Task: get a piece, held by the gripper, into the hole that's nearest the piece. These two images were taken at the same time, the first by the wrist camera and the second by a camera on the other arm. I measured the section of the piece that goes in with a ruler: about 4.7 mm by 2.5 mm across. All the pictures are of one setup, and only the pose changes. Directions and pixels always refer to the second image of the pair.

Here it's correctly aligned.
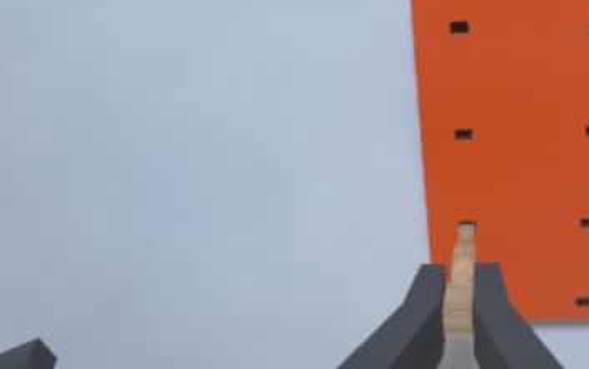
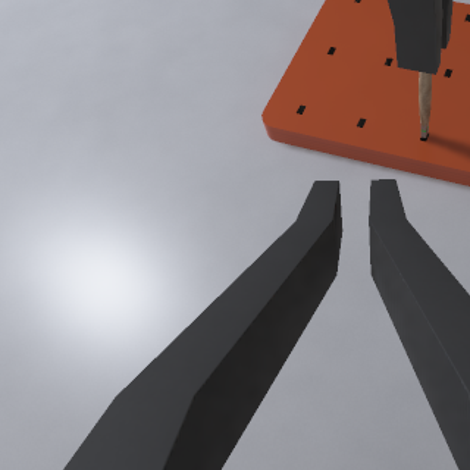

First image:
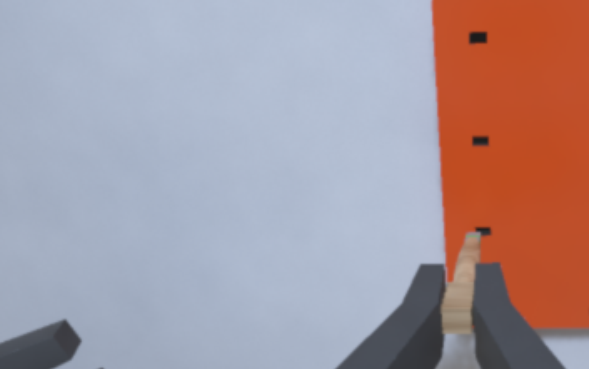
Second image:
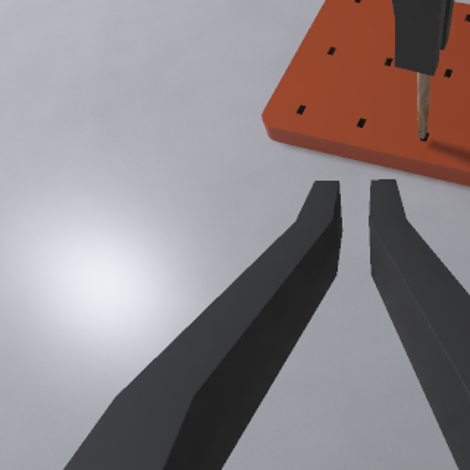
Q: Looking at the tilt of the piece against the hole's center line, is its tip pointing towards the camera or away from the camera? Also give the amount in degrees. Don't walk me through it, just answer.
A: 0 degrees
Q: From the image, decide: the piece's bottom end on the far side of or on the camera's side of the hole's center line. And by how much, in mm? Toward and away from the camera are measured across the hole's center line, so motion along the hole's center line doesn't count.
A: Camera's side, 2.8 mm
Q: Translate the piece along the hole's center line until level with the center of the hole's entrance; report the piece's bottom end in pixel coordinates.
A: [422, 141]

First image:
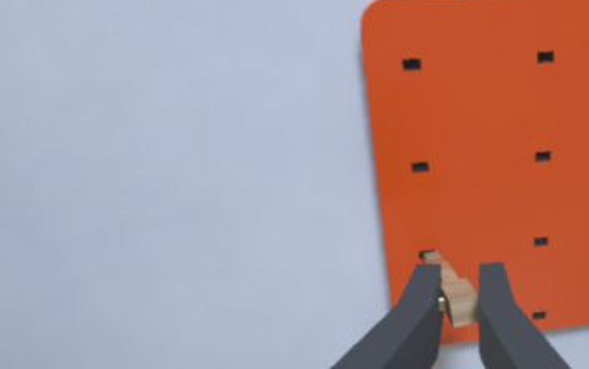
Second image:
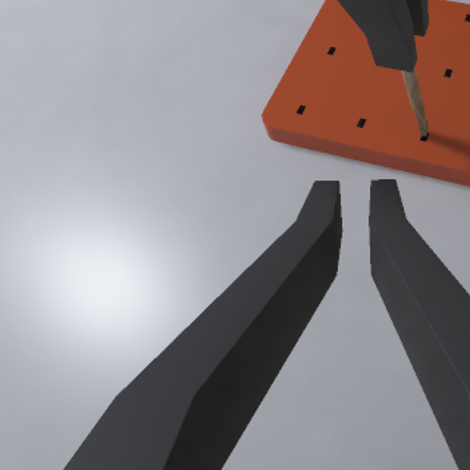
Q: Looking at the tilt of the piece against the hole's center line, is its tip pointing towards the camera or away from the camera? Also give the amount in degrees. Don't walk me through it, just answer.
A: Towards, 3 degrees
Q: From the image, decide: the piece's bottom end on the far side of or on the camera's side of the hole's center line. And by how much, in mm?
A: Far side, 1.2 mm
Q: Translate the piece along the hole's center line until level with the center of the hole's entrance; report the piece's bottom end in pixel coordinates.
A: [424, 134]

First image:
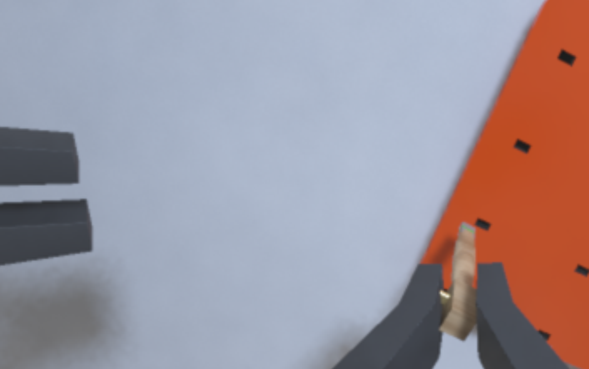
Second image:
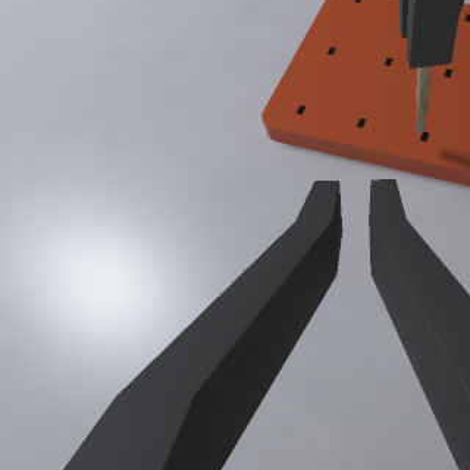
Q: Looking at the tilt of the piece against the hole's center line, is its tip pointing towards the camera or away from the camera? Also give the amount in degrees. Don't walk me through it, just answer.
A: 0 degrees
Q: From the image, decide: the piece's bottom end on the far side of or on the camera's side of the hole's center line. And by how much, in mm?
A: Camera's side, 5.6 mm
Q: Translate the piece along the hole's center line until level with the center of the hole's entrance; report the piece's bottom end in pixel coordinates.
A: [420, 146]
